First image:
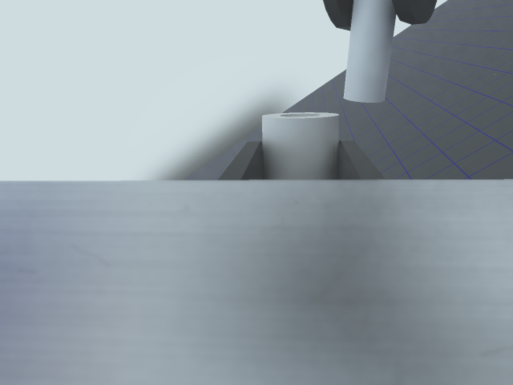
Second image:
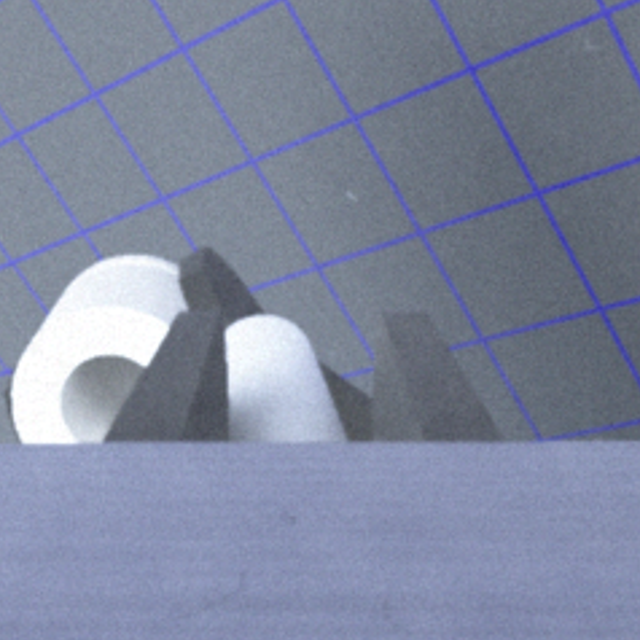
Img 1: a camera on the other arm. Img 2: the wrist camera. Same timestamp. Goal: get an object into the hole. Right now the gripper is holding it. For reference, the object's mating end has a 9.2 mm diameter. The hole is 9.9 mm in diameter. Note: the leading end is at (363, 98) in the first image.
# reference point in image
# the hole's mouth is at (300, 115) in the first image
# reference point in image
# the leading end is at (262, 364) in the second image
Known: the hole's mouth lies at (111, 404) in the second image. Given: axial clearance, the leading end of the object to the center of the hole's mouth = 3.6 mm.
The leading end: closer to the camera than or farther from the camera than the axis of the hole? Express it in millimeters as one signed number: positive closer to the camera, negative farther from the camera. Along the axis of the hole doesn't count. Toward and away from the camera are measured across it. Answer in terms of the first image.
2.3

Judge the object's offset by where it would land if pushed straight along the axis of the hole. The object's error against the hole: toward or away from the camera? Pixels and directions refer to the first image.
Toward

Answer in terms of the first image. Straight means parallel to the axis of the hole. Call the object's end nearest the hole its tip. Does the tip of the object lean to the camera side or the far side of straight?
It leans to the far side, by 7°.

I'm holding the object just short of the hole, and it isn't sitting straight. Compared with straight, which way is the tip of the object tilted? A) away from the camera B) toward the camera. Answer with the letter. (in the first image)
A

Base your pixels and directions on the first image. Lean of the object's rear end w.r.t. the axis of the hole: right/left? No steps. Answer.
Right

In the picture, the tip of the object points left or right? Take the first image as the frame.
left

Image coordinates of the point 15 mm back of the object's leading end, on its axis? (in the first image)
(372, 28)

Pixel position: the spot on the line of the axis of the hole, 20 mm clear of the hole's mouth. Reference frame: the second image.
(80, 481)

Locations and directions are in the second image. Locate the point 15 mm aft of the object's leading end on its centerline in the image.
(281, 431)

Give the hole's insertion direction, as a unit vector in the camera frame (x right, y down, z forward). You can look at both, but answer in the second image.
[0.08, -0.33, 0.94]

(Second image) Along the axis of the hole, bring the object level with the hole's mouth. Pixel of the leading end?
(263, 353)

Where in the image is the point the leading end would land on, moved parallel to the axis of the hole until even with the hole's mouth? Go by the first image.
(363, 115)

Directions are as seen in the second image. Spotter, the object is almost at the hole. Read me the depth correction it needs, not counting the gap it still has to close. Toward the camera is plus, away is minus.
-8.4 mm

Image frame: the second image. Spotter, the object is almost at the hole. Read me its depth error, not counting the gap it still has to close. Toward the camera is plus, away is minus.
+8.4 mm
